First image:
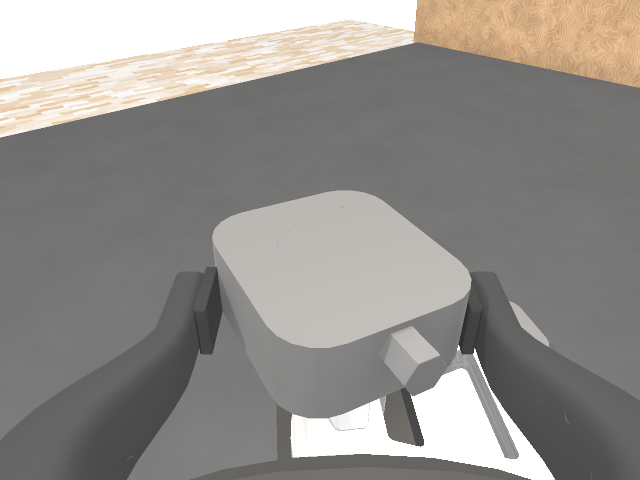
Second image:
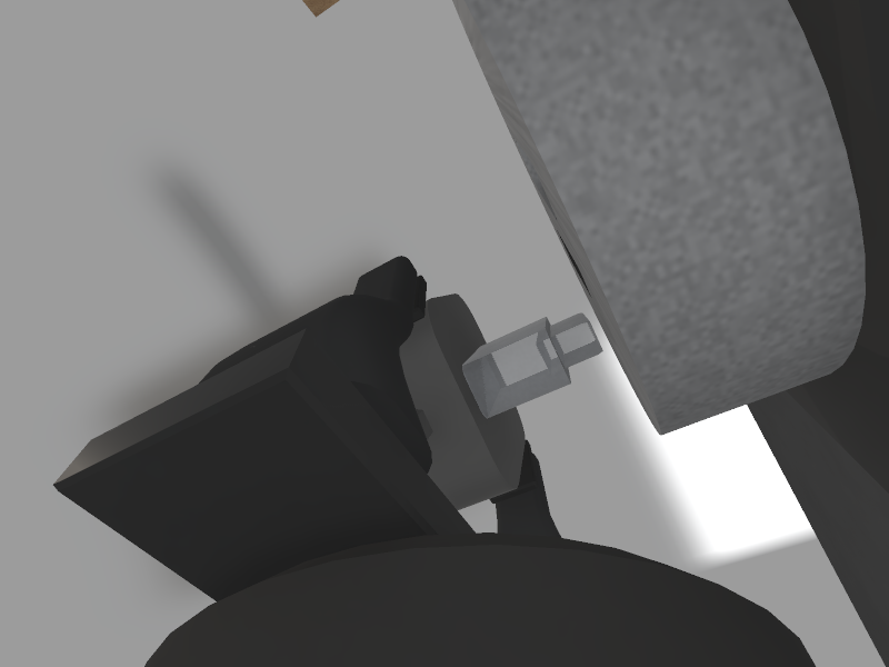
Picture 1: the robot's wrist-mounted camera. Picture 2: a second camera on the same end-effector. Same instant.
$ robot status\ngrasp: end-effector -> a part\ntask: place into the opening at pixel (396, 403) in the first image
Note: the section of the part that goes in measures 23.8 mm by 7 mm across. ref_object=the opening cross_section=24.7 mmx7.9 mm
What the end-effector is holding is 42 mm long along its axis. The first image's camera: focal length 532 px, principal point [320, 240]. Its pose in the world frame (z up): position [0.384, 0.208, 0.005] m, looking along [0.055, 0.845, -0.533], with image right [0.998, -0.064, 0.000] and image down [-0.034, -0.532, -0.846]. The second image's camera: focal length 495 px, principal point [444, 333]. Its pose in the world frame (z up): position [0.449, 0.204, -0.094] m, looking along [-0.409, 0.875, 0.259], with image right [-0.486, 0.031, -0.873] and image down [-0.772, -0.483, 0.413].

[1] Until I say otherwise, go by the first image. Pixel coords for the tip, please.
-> [329, 397]

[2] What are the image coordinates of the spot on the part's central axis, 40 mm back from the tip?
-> [334, 261]

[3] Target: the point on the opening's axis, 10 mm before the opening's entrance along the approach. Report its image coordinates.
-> [400, 374]

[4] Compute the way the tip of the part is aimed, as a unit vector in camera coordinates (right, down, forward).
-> [-0.01, 0.84, 0.55]

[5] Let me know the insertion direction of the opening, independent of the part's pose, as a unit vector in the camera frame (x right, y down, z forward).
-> [0.00, 0.85, 0.53]

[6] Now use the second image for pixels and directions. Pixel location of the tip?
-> [592, 330]

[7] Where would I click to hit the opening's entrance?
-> [573, 263]

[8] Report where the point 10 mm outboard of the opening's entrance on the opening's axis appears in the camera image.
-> [526, 286]

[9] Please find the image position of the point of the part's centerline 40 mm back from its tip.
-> [425, 403]

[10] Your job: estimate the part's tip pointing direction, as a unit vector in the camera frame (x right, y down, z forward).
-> [0.88, -0.41, -0.24]

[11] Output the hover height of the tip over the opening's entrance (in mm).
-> 2 mm

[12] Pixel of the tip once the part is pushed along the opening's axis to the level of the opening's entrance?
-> [602, 326]

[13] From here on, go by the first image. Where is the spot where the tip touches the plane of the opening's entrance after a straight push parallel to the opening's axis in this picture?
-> [329, 403]

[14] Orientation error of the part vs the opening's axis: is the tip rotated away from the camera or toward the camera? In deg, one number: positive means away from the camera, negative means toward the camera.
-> 1

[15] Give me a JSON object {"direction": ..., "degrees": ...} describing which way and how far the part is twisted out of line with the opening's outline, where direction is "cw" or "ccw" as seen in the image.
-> {"direction": "ccw", "degrees": 23}

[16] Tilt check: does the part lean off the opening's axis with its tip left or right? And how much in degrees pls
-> Left, 1°
